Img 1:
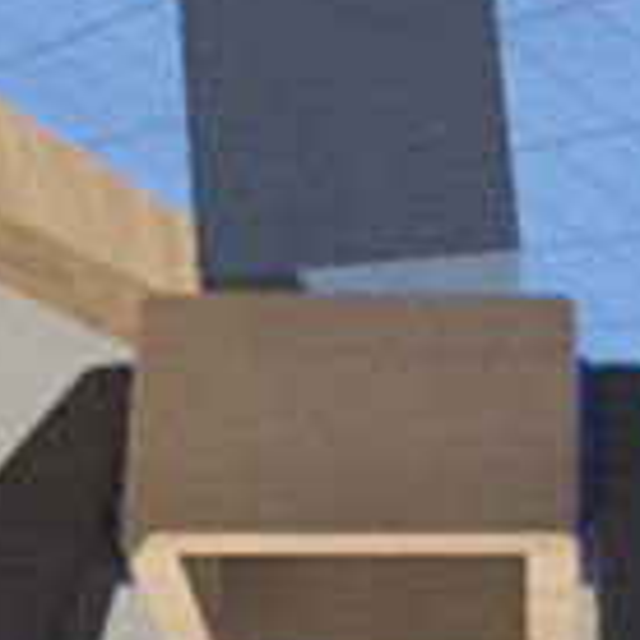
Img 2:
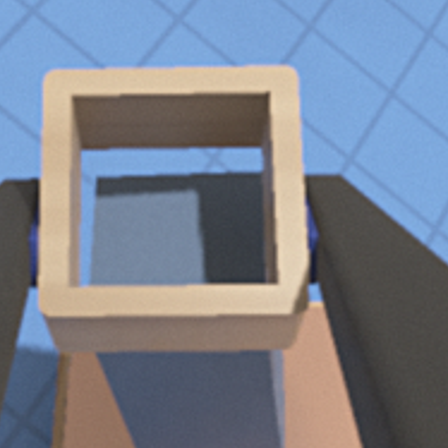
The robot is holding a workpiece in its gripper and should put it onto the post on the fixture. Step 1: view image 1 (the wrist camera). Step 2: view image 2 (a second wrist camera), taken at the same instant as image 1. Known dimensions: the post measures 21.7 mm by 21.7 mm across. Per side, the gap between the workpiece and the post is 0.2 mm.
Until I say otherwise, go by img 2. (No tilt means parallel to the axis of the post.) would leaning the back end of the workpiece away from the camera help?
yes

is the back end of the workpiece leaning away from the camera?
no

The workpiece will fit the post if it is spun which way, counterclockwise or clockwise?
clockwise

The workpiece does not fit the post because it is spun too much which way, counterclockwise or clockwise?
counterclockwise

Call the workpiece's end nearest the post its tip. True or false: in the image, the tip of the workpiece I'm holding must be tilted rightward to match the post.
True

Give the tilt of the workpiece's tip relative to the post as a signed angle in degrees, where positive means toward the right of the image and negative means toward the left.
-4°
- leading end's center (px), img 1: [371, 380]
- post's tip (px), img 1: [365, 311]
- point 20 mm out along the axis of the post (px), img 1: [390, 587]
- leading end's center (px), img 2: [172, 235]
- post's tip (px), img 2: [177, 249]
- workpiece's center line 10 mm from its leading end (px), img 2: [172, 207]
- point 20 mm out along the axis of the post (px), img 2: [157, 167]
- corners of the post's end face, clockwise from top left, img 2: [95, 176], [264, 170], [266, 328], [86, 331]
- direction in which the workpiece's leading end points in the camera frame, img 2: [0.04, 0.37, 0.93]
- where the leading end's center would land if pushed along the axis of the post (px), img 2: [177, 255]
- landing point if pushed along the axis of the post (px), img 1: [364, 307]
